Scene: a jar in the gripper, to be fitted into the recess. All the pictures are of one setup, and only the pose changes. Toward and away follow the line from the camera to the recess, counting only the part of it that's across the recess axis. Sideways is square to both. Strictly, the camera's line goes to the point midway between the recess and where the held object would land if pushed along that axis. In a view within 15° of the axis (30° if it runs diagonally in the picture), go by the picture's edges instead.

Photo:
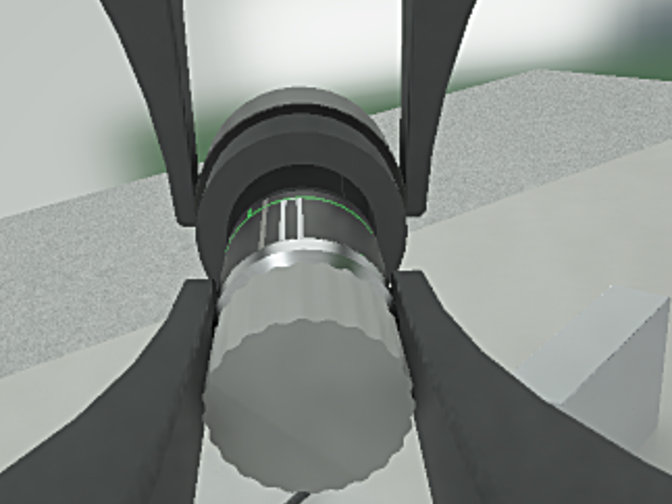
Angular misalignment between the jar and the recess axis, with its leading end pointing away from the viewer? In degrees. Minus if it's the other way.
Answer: 0

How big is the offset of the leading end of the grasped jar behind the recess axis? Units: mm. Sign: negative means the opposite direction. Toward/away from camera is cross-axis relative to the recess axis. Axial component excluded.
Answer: 0.0
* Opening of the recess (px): (301, 237)

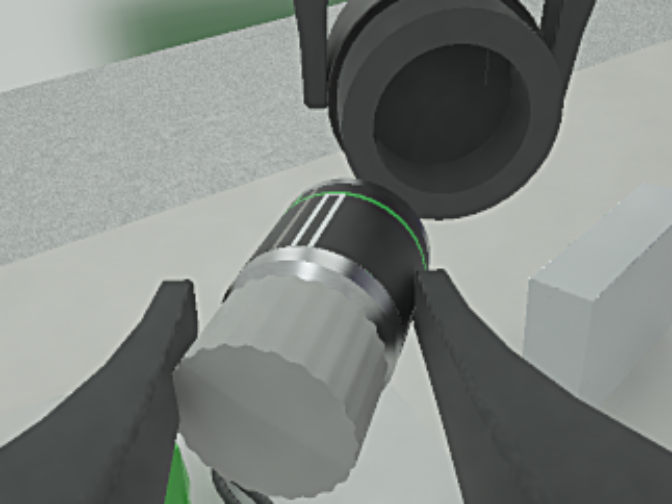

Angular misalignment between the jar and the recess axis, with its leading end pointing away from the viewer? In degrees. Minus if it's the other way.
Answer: +8

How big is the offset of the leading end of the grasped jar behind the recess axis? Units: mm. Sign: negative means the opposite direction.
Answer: +6.5
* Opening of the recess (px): (451, 123)

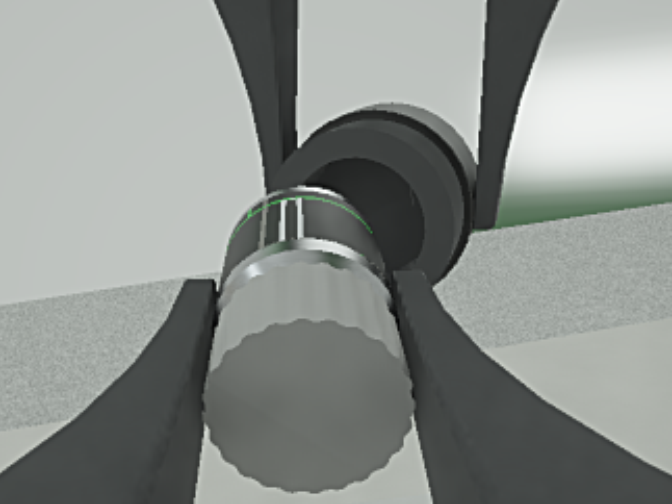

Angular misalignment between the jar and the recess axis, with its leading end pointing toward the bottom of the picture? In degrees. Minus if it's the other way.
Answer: -6

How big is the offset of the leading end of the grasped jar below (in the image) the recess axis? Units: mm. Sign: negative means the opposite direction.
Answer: -0.3
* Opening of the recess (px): (355, 227)

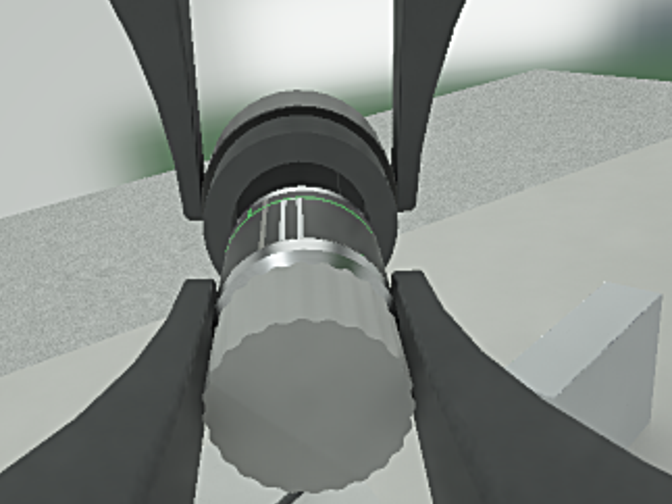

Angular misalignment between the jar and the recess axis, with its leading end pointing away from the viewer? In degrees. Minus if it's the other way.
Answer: 0

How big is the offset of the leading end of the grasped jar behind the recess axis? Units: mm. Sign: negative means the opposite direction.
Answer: -2.1
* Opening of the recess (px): (300, 229)
